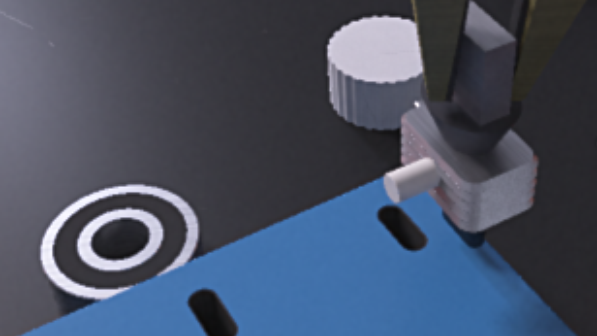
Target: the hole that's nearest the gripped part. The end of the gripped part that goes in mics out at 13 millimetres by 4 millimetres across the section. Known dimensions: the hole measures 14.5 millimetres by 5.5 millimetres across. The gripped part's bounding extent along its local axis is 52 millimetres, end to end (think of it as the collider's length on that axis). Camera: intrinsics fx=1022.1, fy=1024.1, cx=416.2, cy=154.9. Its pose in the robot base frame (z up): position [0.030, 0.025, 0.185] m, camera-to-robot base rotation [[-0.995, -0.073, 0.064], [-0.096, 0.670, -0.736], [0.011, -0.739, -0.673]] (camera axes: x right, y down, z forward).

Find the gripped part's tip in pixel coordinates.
[462, 228]

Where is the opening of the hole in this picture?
[402, 227]

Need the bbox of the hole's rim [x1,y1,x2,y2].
[378, 206, 426, 249]

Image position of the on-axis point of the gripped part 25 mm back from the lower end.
[468, 139]

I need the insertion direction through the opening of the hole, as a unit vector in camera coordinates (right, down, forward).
[-0.01, 0.74, 0.67]

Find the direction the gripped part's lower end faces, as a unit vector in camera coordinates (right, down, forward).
[-0.01, 0.74, 0.67]

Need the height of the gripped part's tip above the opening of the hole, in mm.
3.5

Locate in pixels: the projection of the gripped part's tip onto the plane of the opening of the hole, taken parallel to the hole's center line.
[462, 240]

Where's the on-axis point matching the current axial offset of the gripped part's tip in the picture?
[402, 216]

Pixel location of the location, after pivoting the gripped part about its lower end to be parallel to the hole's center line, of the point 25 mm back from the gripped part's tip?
[468, 139]

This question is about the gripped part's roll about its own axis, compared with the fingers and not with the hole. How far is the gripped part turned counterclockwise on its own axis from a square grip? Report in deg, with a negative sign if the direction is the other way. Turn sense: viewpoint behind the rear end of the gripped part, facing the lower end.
24

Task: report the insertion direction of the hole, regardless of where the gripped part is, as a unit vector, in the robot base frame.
[0.00, 0.00, -1.00]

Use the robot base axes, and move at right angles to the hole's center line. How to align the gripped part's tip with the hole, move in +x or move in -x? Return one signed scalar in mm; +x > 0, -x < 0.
13.1

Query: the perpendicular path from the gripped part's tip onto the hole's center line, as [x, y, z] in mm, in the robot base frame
[13.1, -2.3, 0.0]

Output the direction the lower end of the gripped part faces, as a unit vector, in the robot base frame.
[0.00, 0.00, -1.00]

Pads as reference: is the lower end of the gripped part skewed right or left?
Right

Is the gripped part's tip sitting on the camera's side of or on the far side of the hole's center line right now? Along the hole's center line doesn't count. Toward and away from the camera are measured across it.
Camera's side

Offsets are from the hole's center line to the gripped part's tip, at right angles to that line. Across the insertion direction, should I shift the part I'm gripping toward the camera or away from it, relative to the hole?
I should shift it away from the camera.

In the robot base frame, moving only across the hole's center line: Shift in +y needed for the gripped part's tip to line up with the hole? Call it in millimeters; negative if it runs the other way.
-2.3

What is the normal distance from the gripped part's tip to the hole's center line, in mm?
13.3
